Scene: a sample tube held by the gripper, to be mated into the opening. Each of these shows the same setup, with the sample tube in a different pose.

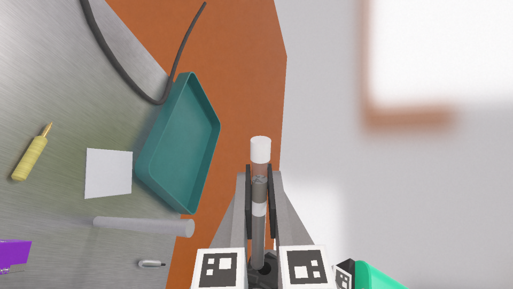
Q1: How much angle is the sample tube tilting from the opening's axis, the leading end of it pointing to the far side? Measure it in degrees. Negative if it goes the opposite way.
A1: -10
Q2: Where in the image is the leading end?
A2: (257, 264)
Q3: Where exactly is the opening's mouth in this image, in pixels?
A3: (264, 268)
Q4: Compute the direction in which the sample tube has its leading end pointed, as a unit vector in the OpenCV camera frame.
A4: [-0.02, 0.89, 0.46]
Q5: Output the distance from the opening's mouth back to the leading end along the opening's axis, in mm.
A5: 4.0

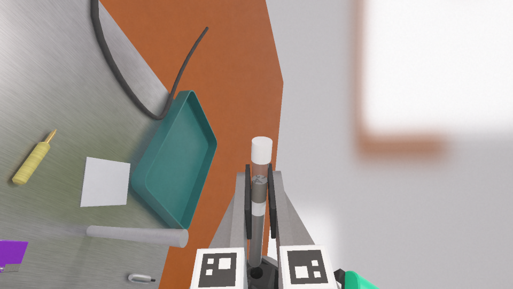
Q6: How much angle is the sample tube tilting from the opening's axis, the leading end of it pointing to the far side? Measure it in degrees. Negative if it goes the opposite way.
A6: -4
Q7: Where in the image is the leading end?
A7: (254, 262)
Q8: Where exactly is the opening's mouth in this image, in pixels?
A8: (256, 272)
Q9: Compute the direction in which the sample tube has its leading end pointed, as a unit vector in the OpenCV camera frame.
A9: [-0.04, 0.87, 0.49]
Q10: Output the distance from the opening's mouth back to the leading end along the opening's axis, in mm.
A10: 10.6

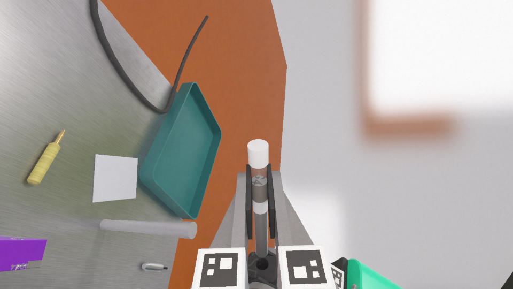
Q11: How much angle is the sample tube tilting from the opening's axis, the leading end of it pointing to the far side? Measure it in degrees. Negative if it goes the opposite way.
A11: 0
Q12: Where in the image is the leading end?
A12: (261, 252)
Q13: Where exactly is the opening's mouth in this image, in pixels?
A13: (262, 264)
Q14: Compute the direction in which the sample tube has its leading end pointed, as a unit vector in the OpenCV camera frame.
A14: [0.03, 0.80, 0.59]
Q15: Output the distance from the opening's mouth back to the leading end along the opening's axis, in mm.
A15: 14.2

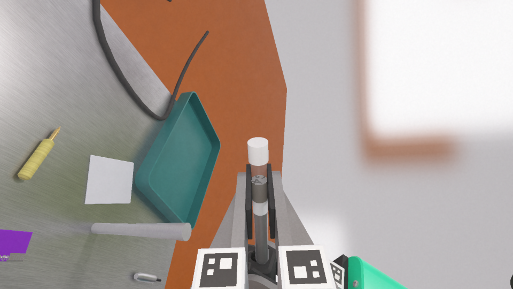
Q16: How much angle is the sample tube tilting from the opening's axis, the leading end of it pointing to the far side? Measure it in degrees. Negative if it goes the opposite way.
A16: 0
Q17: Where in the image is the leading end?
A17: (262, 259)
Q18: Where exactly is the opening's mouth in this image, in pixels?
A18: (257, 255)
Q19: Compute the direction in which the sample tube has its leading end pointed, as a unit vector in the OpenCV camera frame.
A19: [0.03, 0.85, 0.52]
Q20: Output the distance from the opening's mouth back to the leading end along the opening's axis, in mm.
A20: 0.2

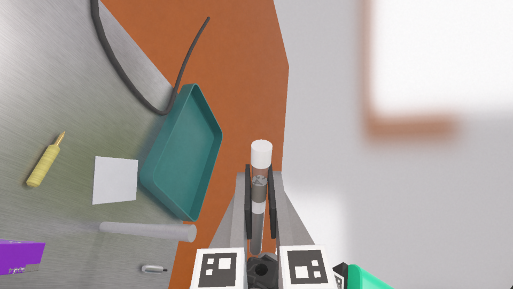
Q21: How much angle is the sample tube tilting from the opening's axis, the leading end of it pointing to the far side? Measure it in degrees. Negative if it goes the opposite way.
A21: 1
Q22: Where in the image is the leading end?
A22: (255, 251)
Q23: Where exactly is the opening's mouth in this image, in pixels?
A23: (261, 269)
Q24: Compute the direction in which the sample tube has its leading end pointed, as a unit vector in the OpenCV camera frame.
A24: [-0.04, 0.80, 0.60]
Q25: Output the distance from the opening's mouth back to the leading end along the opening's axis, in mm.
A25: 15.4

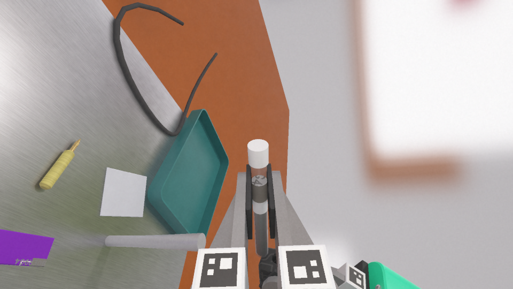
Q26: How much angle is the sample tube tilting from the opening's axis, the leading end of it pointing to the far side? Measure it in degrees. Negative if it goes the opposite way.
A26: 10
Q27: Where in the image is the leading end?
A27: (261, 252)
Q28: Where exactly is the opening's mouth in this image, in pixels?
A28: (278, 258)
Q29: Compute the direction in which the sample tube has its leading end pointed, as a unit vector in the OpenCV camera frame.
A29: [0.03, 0.80, 0.59]
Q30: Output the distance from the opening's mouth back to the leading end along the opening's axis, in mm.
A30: 2.3

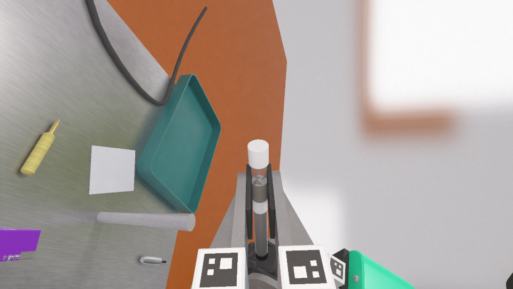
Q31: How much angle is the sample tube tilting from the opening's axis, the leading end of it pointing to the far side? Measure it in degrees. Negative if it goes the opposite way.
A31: 0
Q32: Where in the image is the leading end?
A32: (261, 251)
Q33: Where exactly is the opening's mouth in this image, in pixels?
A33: (261, 254)
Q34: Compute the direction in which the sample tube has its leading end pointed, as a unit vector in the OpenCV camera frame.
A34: [0.03, 0.80, 0.60]
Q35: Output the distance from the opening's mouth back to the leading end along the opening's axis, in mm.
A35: 4.1
